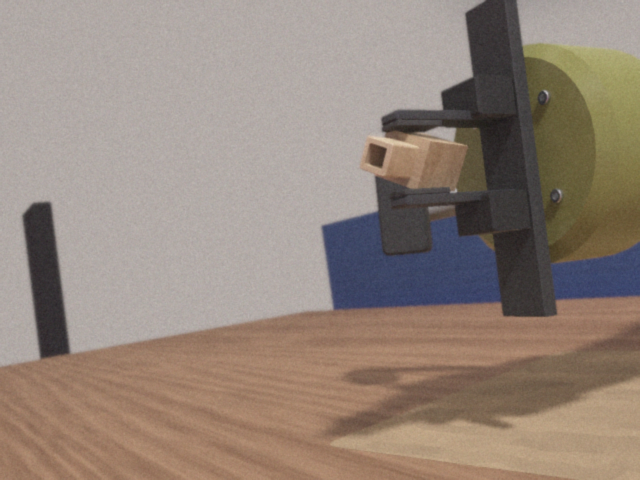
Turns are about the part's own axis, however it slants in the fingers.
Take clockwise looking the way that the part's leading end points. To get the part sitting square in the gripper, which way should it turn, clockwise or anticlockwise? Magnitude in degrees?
clockwise, 26°
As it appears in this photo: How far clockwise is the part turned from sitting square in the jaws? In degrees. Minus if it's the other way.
26
